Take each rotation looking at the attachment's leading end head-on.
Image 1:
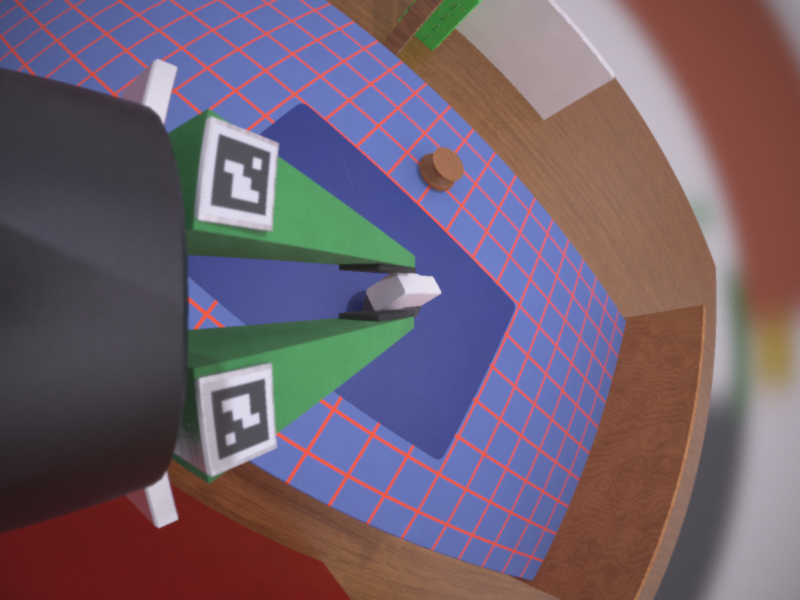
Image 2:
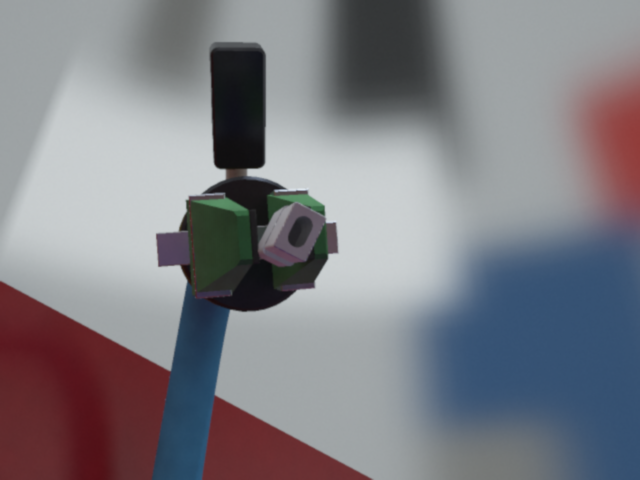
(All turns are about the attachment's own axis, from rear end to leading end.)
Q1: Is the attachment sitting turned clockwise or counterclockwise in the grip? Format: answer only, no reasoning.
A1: Clockwise
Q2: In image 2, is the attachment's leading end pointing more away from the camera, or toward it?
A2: Toward
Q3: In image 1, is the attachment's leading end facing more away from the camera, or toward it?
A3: Away
